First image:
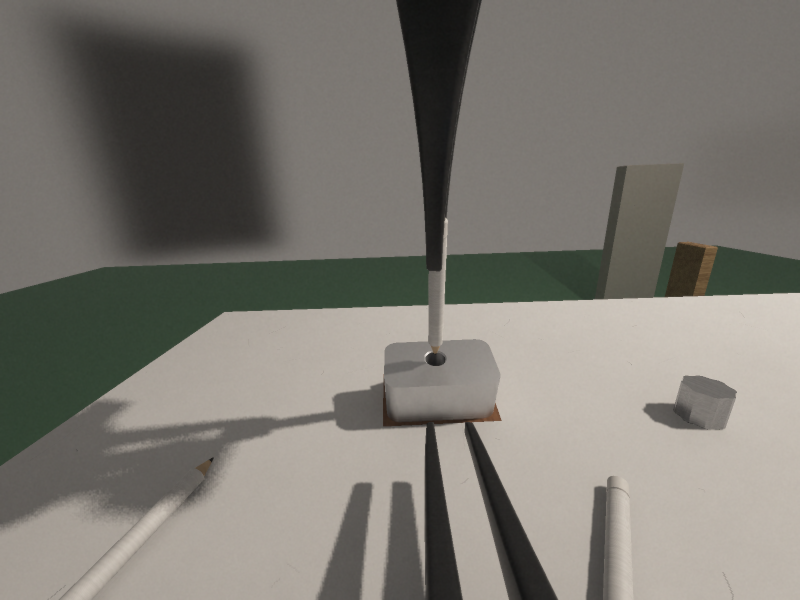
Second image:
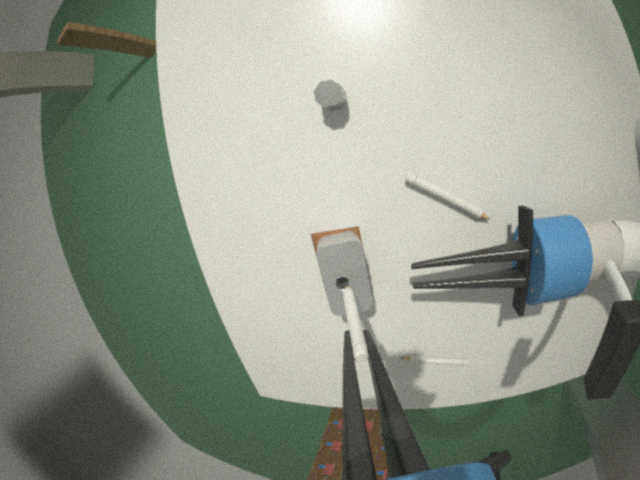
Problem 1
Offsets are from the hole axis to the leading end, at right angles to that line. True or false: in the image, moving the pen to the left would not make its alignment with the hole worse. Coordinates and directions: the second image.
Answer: True
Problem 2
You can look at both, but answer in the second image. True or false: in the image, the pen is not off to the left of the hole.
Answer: True
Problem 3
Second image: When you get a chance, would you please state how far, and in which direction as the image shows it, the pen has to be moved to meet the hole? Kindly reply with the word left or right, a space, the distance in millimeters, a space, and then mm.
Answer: left 3.1 mm
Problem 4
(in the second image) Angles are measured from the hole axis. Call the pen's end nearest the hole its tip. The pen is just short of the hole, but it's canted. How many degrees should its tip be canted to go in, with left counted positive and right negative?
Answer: -2°
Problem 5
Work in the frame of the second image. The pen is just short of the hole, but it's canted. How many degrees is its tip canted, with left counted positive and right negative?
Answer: +2°
